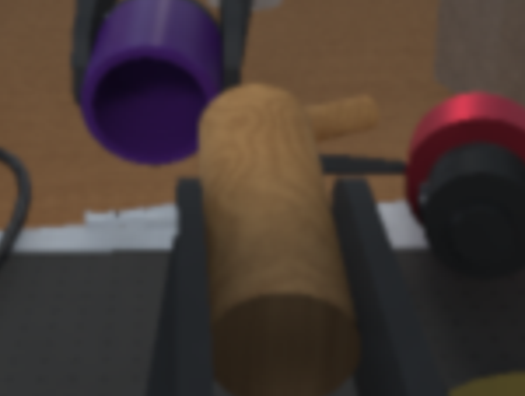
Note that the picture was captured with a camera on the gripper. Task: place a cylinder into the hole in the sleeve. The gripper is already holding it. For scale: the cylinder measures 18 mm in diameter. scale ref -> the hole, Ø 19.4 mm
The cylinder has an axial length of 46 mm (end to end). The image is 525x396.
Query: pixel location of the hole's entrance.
(149, 108)
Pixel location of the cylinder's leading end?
(255, 133)
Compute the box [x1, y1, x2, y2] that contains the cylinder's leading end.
[199, 84, 311, 179]
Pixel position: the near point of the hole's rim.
(152, 56)
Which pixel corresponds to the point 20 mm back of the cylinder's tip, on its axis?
(264, 210)
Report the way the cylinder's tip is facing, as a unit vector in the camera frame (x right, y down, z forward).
[0.03, -0.47, 0.88]
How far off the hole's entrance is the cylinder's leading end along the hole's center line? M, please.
0.005 m
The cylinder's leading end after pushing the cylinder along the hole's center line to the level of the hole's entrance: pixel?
(254, 117)
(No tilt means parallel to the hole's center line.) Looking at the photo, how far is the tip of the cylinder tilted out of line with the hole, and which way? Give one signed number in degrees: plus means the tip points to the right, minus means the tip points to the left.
-3°
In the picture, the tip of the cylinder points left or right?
left
